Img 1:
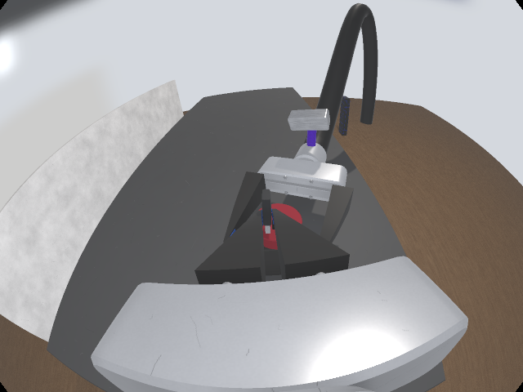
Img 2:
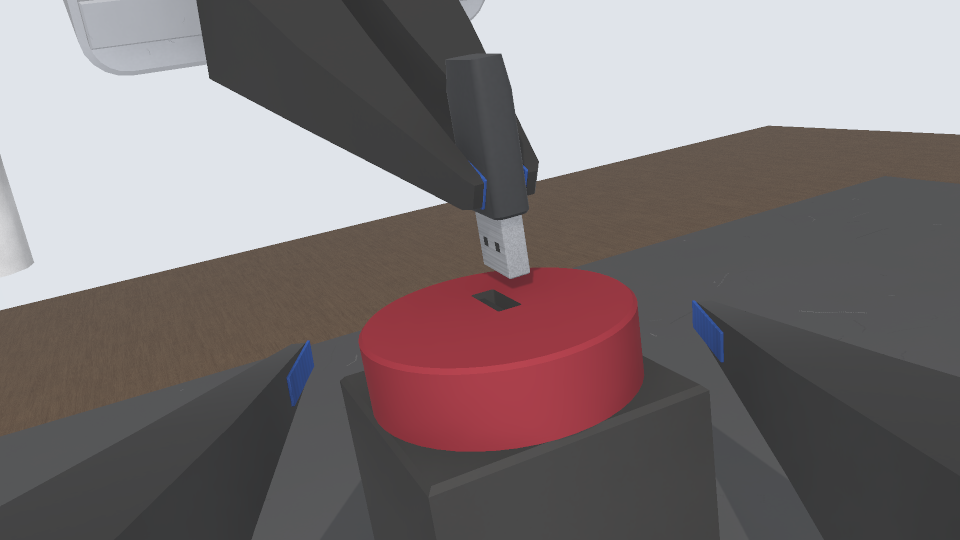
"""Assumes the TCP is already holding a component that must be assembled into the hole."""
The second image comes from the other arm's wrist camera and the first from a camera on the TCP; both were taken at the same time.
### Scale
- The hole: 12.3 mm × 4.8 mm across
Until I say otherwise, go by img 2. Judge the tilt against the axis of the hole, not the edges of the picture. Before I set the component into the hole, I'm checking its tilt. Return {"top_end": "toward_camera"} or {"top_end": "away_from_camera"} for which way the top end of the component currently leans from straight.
{"top_end": "toward_camera"}
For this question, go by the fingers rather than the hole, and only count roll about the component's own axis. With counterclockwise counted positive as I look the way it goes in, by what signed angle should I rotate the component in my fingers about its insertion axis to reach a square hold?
4°
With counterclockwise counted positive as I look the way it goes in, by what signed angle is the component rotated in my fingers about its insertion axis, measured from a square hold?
-4°
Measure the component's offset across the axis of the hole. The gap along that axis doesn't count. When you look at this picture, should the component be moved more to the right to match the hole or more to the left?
left
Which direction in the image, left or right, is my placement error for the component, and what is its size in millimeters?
Right, 2.9 mm
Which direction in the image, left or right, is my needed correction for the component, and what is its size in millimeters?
Left, 2.9 mm
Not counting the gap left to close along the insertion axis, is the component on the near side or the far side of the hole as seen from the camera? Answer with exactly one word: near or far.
far
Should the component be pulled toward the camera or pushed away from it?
pulled
